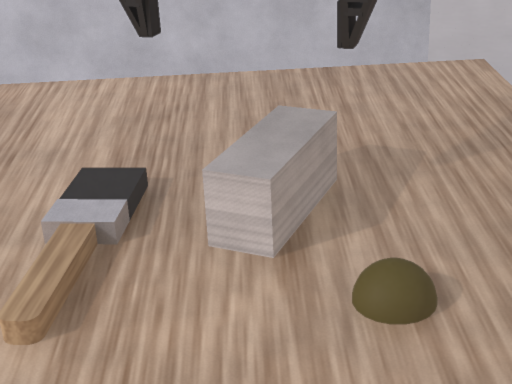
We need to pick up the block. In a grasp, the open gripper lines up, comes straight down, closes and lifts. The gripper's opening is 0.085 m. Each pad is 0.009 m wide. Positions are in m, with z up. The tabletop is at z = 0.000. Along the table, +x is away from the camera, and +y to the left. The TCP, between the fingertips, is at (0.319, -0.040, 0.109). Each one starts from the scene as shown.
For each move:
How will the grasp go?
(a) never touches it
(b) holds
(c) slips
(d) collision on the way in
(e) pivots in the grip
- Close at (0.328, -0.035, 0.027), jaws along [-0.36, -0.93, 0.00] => b
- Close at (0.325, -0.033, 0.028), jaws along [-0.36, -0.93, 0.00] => b
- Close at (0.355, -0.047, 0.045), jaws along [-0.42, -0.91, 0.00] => a
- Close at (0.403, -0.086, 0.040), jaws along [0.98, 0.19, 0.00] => c
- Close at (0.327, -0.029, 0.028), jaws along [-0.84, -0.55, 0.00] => c
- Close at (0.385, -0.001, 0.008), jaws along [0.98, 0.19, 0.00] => d
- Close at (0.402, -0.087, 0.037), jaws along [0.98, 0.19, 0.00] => c
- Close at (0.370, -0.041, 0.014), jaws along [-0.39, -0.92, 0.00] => b
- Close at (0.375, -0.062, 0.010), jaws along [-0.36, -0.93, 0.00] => b
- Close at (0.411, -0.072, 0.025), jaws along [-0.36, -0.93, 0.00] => b
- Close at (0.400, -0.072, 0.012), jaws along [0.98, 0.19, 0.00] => c
